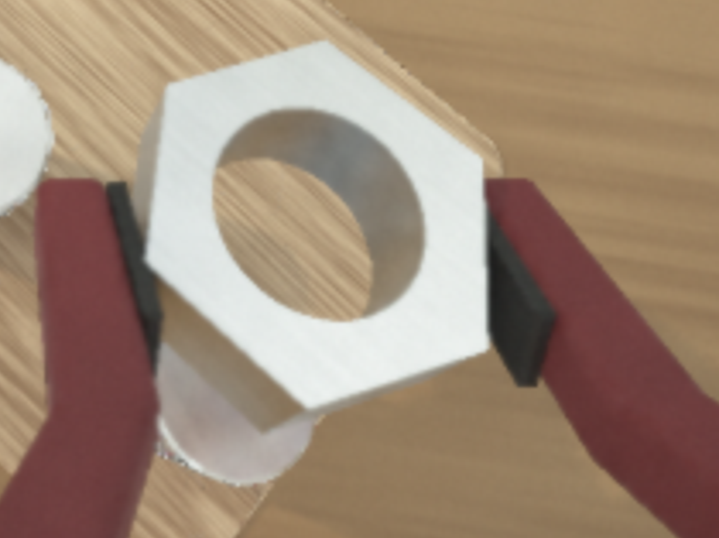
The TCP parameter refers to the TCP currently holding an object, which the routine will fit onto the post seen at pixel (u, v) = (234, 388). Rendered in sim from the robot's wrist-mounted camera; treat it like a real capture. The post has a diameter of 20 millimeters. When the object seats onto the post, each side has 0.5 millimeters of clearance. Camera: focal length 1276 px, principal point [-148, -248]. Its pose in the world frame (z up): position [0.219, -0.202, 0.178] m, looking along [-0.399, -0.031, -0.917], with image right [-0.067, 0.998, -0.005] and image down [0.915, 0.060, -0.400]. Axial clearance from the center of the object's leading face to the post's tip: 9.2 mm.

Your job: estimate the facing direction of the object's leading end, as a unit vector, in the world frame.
[0.20, 0.02, -0.98]

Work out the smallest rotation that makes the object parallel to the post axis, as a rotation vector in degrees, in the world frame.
[-1, 12, 0]

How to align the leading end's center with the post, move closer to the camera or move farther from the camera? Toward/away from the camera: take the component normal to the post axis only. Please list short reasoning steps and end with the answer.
Leading end at [274, 253], post at [234, 388]
Gap along the axis ≈ 9.2 mm
Pushed straight on, it lands at [251, 256]
Its miss has a component of 27.9 px farther from the camera
Scale that way ≈ 8.7 px/mm
Offset = 27.9 / 8.7 = 3.2 mm
So: closer

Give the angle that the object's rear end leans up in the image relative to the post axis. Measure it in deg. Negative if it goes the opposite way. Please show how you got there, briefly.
Leading end at [274, 253]
10 mm back along its center line: [298, 228]
If it were straight, that would be at [303, 249]
The difference has a component of 21.1 px up in the image
At about 10.32 px/mm, that's 21.1 / 10.32 = 2.0 mm
Its rear end leans asin(2.0 / 10) = 12° that way, so its leading end points down in the image
So: 12

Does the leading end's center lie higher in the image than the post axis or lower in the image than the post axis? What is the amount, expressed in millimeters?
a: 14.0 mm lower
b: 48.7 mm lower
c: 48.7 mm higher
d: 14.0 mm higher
d

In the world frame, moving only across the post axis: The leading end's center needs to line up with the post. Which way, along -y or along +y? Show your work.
Move down in the image ≈ 14.0 mm, along [1.00, 0.04, 0.00]
Move farther from the camera ≈ -3.2 mm, along [-0.04, 1.00, 0.00]
y: 14.0 × 0.04 + -3.2 × 1.0 = -2.6 mm
So: -y

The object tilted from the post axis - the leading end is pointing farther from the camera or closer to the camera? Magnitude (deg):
farther, 1°
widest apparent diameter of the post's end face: 183 px
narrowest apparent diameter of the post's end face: 155 px
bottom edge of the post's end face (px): [241, 479]
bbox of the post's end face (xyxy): [154, 301, 315, 478]
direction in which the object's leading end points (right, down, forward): [0.01, 0.58, 0.82]
